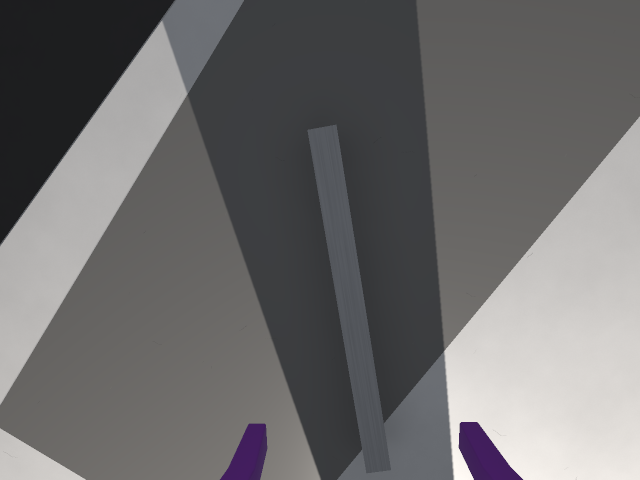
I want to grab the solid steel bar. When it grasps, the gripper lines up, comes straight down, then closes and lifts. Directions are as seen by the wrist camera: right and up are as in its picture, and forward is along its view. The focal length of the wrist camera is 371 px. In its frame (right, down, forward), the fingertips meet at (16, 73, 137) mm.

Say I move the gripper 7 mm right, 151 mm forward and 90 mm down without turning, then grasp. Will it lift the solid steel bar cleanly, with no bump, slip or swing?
No

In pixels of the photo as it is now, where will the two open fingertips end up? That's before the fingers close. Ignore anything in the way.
(303, 449) and (395, 449)

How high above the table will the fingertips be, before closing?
13 mm
